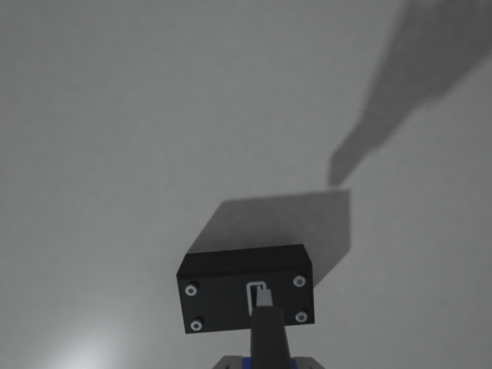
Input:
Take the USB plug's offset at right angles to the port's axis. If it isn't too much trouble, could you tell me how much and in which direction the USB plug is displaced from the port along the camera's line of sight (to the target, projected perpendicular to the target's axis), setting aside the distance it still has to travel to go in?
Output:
5 mm toward the camera

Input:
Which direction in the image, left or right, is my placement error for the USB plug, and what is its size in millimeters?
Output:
Right, 2 mm

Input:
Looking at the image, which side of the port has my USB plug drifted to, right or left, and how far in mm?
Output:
Right, 2 mm

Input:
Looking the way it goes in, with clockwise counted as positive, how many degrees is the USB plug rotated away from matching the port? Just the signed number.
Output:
+6

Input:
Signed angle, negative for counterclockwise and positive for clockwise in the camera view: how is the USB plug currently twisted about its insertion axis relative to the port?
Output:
6°

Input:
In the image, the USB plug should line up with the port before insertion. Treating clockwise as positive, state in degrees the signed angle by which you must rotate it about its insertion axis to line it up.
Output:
-6°
